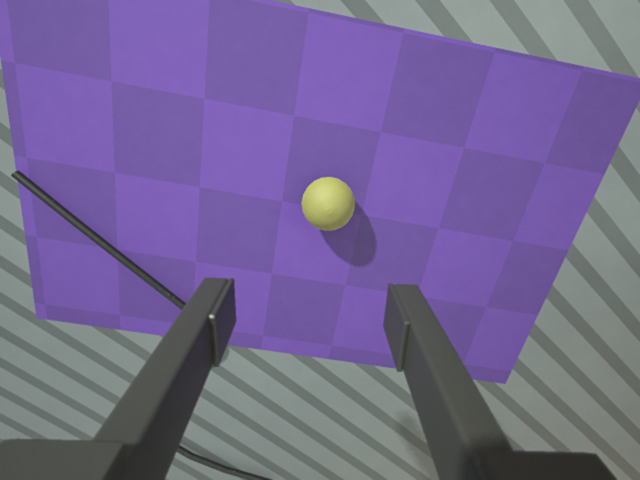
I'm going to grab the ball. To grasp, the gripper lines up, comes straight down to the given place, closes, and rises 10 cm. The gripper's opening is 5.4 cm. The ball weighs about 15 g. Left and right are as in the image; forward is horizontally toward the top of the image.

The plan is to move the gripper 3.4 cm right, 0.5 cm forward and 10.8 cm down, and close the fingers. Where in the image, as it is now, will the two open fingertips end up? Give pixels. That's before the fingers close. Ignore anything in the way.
[324, 208] and [406, 211]

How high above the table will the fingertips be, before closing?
2.6 cm

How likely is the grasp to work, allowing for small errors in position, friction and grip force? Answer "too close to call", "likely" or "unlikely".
unlikely
